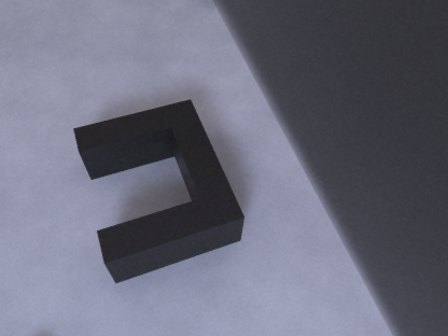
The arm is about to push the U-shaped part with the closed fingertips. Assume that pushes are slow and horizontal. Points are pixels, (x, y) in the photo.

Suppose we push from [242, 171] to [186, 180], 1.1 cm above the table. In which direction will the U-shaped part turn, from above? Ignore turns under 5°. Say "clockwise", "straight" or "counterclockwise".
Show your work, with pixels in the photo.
In the photo, it goes mostly left.
The center of mass is at [168, 180].
The push's line passes through the center of mass.
Pushing left, through the center of mass, slides it with almost no turn.
Answer: straight
